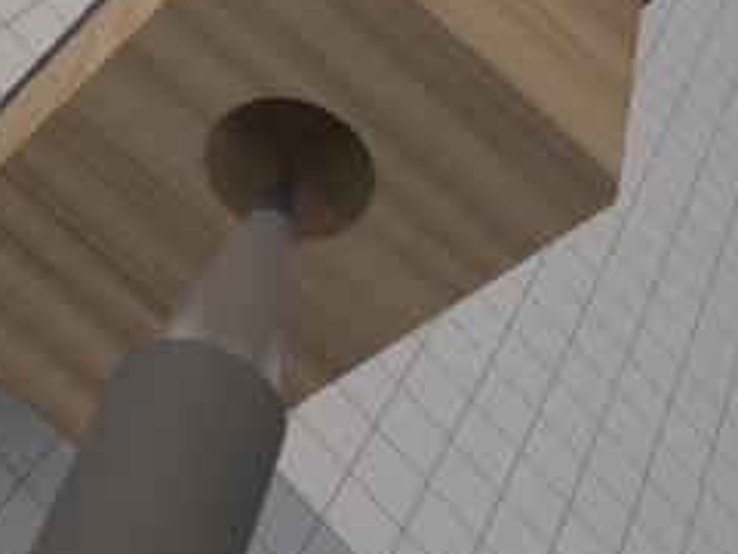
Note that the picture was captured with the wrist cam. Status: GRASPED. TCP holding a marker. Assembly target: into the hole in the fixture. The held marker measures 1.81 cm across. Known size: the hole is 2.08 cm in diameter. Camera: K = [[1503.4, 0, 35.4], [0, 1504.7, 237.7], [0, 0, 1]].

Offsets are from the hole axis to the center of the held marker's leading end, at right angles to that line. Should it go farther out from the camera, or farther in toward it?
Farther out from the camera, 1 mm.
